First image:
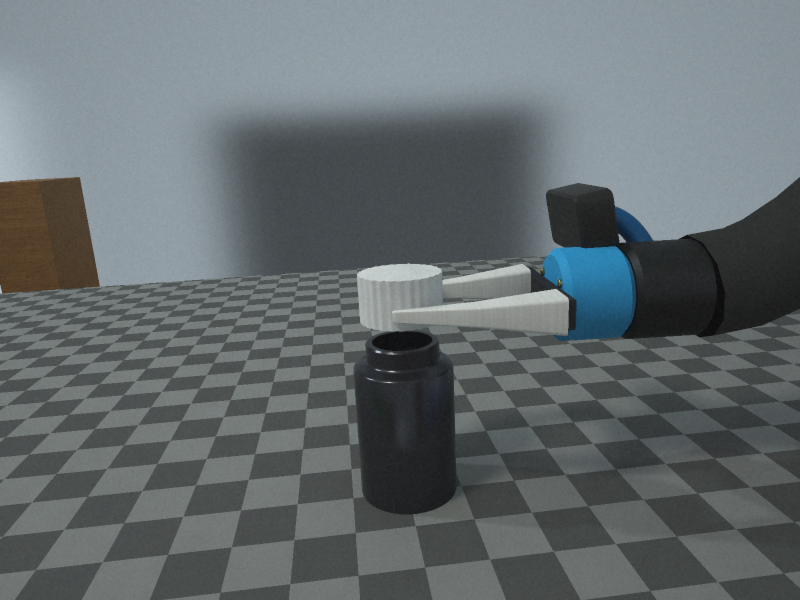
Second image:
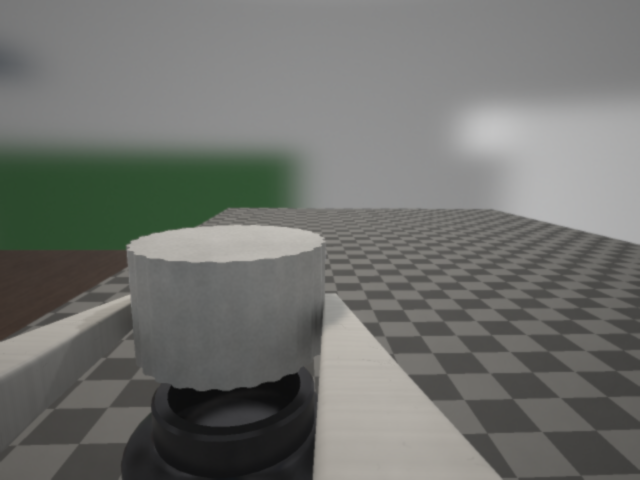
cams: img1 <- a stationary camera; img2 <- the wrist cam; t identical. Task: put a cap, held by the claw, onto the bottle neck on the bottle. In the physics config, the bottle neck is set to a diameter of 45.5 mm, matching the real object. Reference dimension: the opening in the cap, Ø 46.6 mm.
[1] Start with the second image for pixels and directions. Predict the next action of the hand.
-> It's lined up and straight, so slide it straight on.
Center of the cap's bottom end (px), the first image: (401, 318)
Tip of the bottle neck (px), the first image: (402, 340)
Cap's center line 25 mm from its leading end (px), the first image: (399, 278)
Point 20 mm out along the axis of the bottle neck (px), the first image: (400, 309)
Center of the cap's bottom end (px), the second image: (234, 340)
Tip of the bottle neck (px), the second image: (236, 384)
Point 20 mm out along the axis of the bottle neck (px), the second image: (234, 319)
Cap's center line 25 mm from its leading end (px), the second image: (231, 253)
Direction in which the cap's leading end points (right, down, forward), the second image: [-0.01, 0.98, 0.18]
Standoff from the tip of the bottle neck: 13.9 mm
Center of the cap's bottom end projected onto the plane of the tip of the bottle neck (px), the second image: (236, 385)
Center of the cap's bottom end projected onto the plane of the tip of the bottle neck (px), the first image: (402, 340)
